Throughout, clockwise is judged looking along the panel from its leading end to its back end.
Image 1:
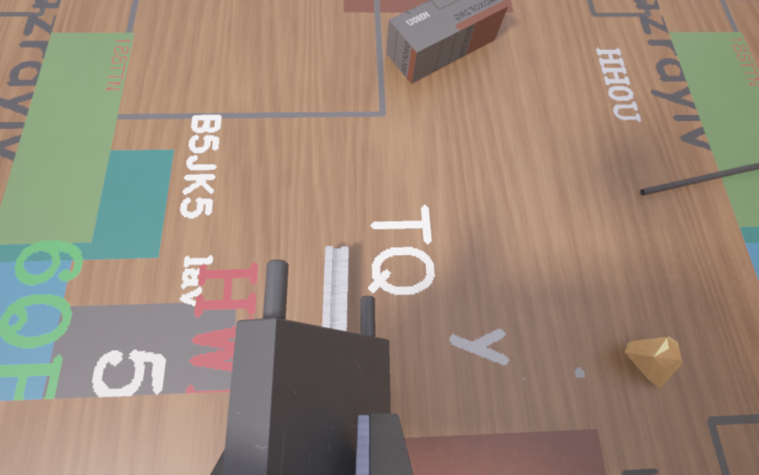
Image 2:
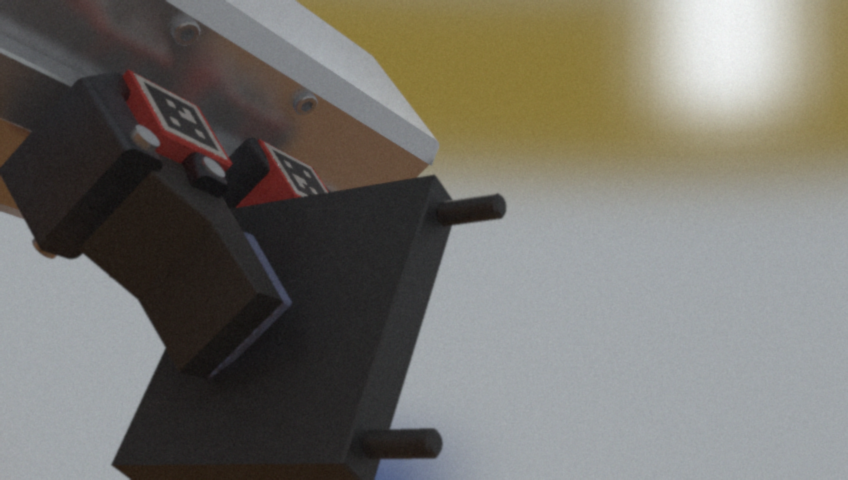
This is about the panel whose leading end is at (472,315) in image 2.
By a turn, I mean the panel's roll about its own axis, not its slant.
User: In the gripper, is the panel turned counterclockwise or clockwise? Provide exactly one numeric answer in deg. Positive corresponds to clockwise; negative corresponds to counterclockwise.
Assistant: 23
